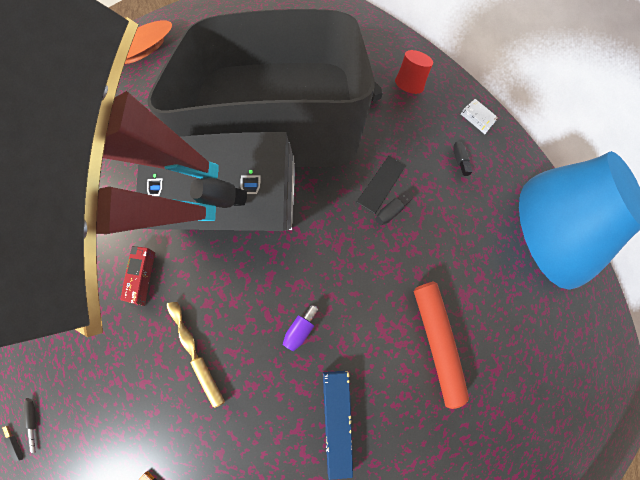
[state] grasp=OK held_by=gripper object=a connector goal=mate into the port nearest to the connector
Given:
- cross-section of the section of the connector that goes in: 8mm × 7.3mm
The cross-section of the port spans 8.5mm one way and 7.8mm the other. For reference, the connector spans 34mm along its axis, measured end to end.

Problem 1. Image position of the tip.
(240, 198)
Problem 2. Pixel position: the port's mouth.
(250, 184)
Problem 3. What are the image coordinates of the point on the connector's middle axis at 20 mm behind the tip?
(216, 193)
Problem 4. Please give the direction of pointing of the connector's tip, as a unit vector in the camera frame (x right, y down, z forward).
[0.27, -0.01, 0.96]
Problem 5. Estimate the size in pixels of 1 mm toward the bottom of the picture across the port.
1.9
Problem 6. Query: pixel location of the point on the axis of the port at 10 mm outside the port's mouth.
(246, 182)
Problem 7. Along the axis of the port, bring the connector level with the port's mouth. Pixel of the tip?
(241, 199)
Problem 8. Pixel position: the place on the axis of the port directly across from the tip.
(249, 184)
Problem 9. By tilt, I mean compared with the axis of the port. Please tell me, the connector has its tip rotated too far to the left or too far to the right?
Too far to the right.
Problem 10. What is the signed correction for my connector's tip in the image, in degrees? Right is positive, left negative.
-18°
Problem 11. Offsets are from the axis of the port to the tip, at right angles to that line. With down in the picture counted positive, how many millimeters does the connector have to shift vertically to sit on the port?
-7 mm
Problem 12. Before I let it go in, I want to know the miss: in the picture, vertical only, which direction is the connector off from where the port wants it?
Down
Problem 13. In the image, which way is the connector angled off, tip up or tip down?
Tip down
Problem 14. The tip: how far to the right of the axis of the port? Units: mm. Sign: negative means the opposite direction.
-5
